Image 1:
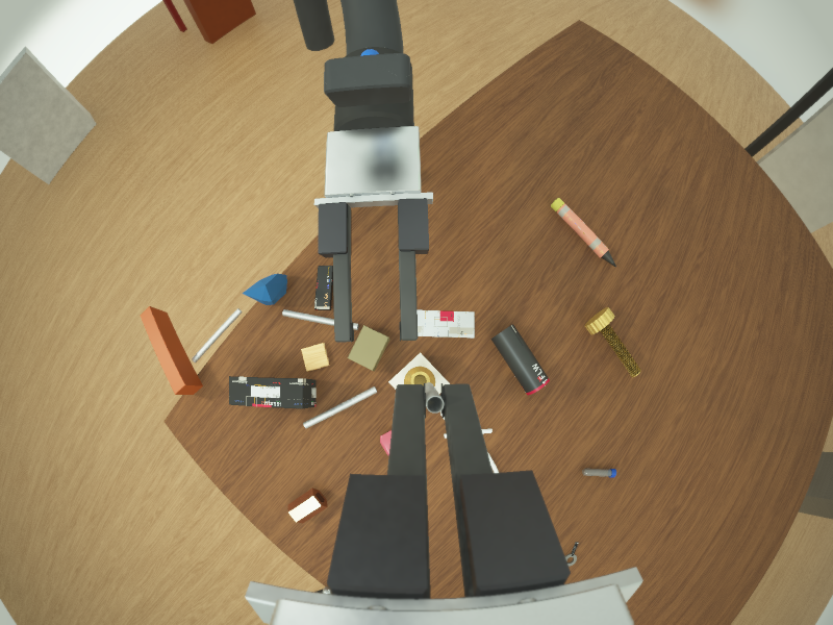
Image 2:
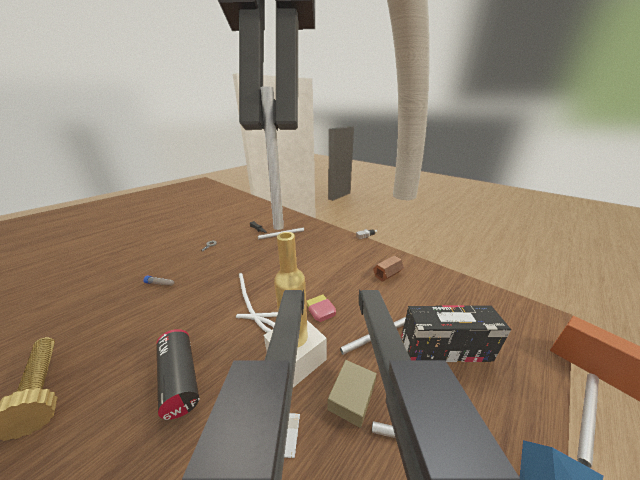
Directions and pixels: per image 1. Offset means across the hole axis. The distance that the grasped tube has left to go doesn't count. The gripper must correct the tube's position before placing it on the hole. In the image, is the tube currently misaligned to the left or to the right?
To the right
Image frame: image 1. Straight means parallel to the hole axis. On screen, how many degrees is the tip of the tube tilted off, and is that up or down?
4°, up
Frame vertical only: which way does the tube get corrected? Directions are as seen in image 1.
Toward the top
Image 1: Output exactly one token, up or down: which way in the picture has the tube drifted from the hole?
down
